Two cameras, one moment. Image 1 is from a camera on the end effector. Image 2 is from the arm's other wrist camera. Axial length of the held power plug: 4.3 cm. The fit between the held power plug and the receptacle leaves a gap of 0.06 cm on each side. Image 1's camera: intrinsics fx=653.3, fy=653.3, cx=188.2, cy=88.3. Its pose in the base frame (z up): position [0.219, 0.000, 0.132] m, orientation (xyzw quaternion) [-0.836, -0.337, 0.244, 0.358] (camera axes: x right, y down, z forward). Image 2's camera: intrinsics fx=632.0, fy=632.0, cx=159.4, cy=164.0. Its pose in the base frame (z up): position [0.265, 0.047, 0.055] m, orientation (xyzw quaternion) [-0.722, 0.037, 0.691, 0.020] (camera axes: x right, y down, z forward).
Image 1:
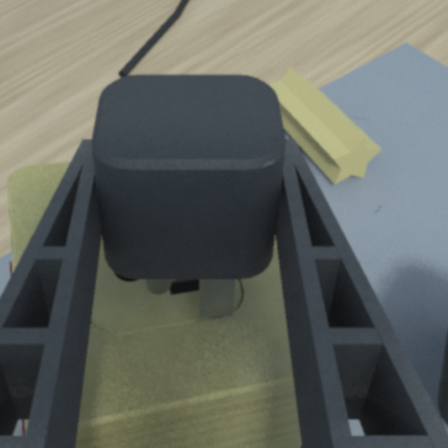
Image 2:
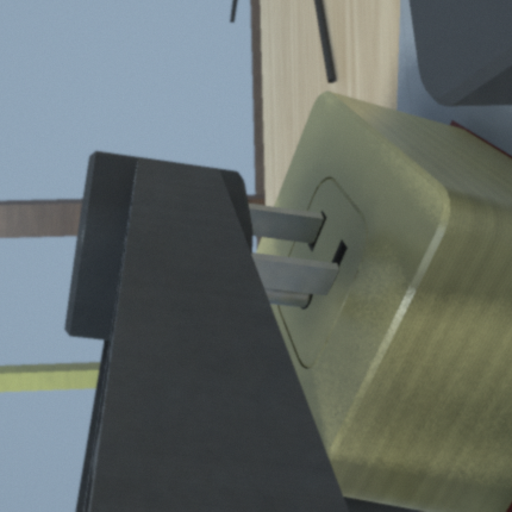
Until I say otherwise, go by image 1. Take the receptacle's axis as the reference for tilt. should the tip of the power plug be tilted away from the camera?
no

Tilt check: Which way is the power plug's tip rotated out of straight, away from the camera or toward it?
The tip is rotated 2° away from the camera.

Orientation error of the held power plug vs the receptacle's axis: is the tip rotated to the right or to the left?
Right

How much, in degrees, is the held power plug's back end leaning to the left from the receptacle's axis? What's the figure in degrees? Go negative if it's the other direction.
6

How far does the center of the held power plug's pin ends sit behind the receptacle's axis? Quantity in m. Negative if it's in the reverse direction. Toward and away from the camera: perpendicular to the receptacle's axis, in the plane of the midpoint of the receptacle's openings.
-0.008

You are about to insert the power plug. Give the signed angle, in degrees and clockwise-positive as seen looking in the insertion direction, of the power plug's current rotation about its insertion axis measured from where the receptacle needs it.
+16°

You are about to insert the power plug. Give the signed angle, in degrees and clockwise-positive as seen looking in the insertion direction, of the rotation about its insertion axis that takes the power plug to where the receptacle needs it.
-16°
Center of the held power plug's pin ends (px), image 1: [188, 285]
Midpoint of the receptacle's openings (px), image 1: [156, 264]
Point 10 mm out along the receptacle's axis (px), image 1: [160, 231]
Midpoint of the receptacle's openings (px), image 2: [316, 268]
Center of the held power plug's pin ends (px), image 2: [316, 273]
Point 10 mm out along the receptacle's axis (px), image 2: [269, 256]
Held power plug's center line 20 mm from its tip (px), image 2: [208, 259]
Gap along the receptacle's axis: 0.005 m
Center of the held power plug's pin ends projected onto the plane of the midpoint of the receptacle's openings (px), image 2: [339, 278]
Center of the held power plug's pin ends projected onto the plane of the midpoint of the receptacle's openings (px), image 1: [186, 300]
